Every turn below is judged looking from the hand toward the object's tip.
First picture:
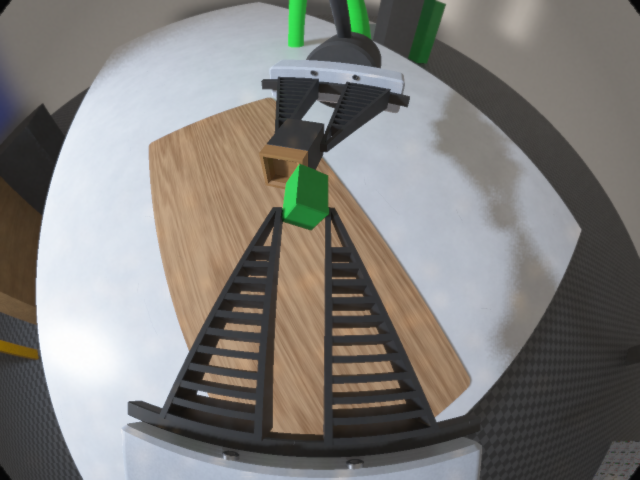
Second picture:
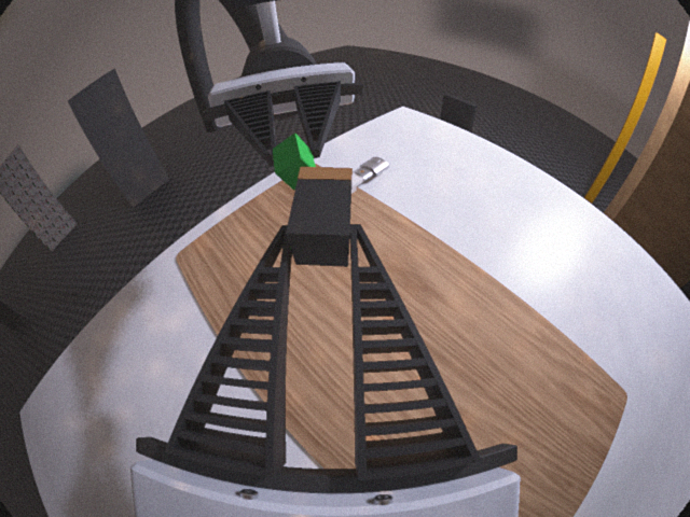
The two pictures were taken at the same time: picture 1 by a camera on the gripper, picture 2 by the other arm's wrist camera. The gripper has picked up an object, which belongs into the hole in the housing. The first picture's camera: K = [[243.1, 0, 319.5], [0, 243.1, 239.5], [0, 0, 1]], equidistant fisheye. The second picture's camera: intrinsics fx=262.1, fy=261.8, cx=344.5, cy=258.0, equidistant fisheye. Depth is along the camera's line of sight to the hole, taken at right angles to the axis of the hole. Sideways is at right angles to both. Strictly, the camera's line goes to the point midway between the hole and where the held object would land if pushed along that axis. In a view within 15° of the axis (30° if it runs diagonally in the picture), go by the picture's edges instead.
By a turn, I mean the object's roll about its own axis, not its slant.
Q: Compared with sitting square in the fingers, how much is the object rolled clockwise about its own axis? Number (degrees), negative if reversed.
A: +29.8
